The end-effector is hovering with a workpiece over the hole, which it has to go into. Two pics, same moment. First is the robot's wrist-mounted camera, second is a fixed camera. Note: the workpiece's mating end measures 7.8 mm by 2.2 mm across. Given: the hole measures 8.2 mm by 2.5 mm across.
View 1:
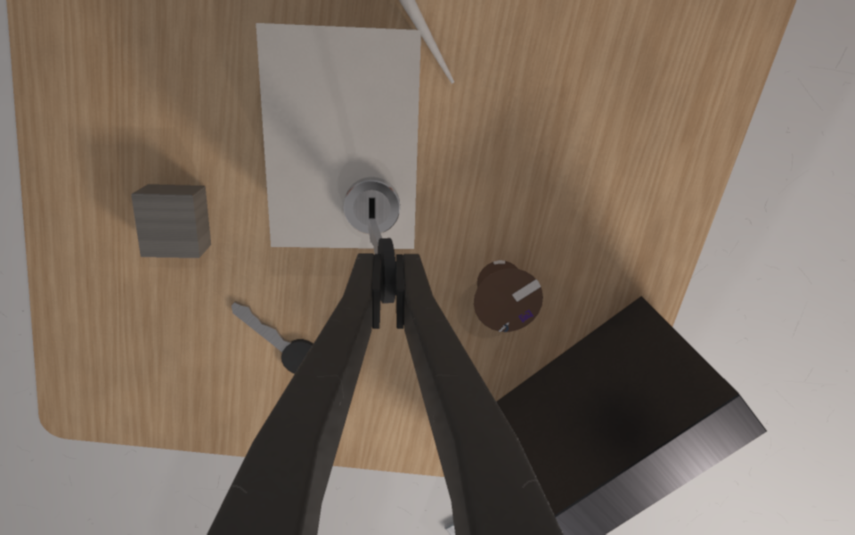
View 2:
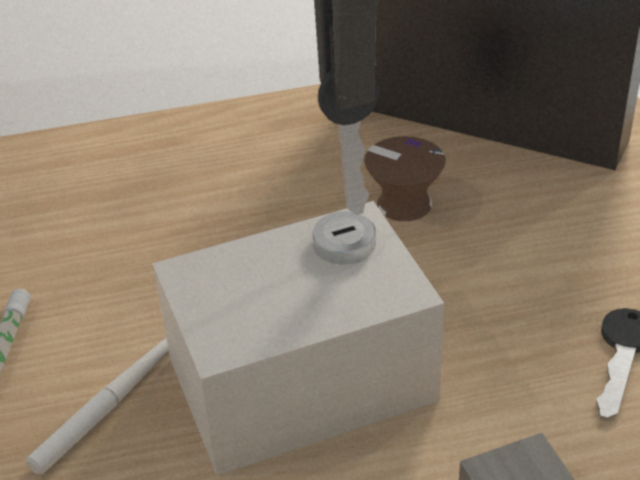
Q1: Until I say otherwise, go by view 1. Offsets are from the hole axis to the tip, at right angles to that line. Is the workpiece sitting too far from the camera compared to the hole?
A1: Yes
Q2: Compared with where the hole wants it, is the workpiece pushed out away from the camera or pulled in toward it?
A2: Pushed out
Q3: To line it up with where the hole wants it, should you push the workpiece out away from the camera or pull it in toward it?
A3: Pull in
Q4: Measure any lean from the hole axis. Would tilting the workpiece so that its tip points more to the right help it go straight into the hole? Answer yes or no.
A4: yes
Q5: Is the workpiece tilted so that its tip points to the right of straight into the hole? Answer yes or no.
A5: no
